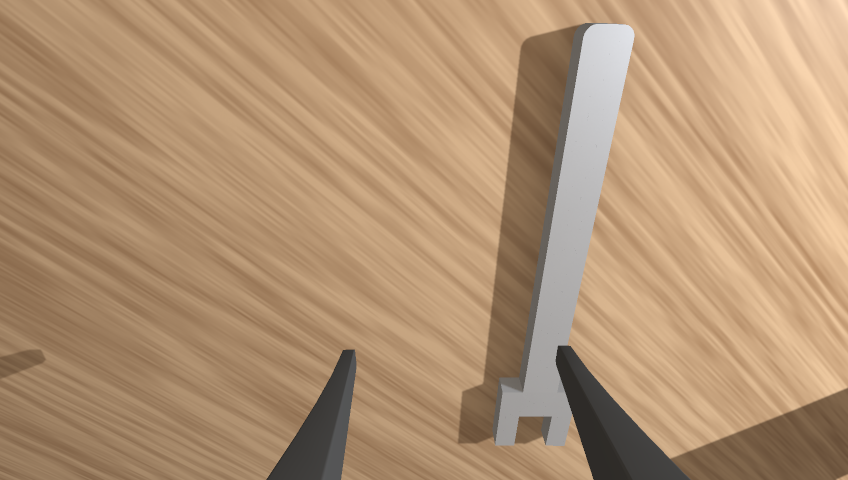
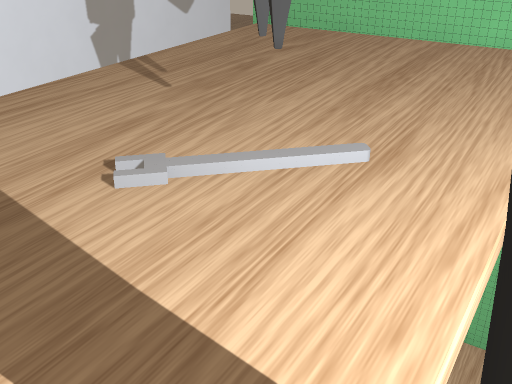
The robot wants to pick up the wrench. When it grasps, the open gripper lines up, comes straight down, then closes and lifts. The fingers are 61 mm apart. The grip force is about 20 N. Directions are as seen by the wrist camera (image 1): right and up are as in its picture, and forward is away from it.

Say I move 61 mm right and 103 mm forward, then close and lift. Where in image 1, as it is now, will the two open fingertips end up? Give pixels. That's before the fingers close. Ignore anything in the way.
(498, 306) and (613, 304)

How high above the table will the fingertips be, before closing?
17 mm

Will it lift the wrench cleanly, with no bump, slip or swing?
No
